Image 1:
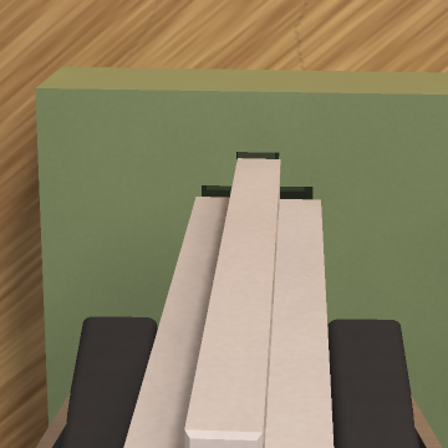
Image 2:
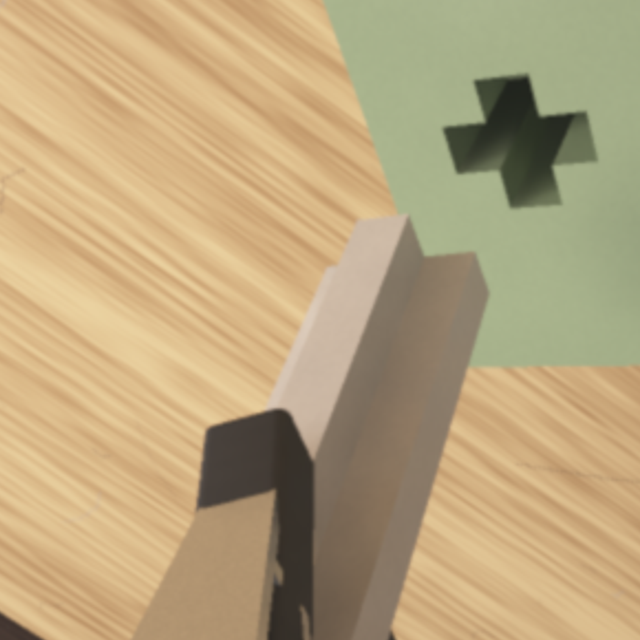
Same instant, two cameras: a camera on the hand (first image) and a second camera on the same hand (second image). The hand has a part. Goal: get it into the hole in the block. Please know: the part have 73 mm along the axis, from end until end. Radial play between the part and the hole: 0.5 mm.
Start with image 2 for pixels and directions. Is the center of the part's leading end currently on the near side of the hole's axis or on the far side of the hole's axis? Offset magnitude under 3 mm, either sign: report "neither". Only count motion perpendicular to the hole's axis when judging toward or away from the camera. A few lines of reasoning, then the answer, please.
Image 2: tip at [408, 277], hole at [518, 144]
Image 1: tip at [258, 217], hole at [256, 206]
Let g be the gap along the axis, d the offset away from image 2's camera, and s the offset to the right in image 2
s ≈ -4.7 mm
In image 2 it looks 18.7 mm out along the axis: 0.58 g + 0.81 d + 0.02 s = 18.7
In image 1 it looks 1.5 mm out along the axis: 0.27 g - 0.62 d + 0.74 s = 1.5
Solving: g = 27.1 mm, d = 3.8 mm
Answer: far side
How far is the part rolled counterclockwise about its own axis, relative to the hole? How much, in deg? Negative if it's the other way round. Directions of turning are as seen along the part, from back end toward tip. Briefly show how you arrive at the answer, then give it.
Across its tip, its midline runs from [340, 284] to [479, 270]
Matched to the hole, that would run from [340, 284] to [479, 270]
So it's rolled about 0°
Answer: 0
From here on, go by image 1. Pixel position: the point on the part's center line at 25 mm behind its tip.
[250, 287]
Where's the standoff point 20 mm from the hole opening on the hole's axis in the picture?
[258, 241]
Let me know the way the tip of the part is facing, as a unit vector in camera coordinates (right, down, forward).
[0.03, -0.33, 0.94]
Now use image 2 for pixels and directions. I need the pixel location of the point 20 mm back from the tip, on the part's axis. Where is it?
[363, 400]
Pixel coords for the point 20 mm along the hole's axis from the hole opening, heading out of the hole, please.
[474, 236]
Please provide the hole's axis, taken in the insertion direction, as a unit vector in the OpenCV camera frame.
[0.35, -0.66, 0.66]
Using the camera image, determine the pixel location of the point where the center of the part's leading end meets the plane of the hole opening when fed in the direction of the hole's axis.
[475, 149]
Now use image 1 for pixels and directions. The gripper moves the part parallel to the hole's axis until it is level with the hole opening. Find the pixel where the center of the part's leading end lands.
[256, 173]
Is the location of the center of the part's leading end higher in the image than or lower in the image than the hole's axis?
higher
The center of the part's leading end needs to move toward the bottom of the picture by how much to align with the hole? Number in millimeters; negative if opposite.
6.0
